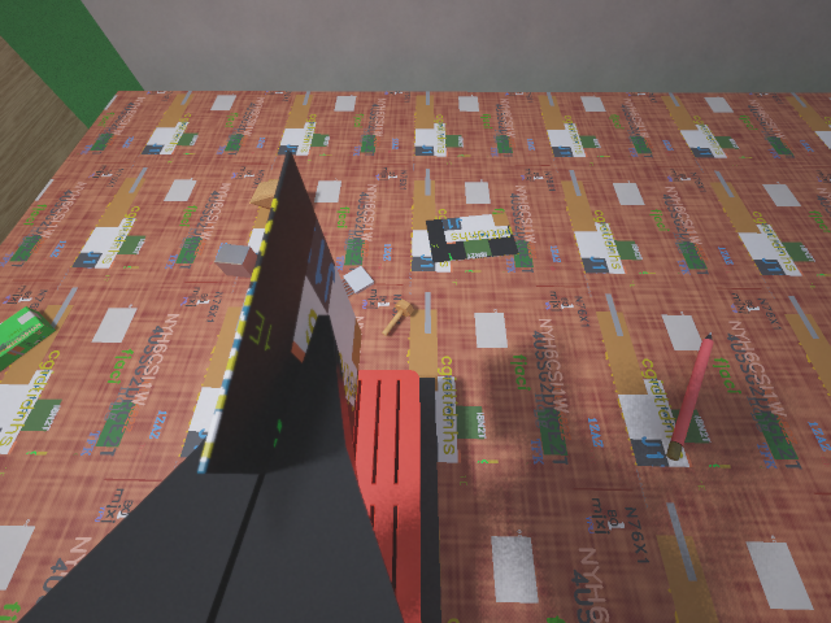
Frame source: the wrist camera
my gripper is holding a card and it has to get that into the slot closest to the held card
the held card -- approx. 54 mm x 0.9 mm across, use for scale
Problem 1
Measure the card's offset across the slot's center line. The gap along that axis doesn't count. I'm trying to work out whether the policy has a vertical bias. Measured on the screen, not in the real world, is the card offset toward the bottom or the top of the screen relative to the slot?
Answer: Top
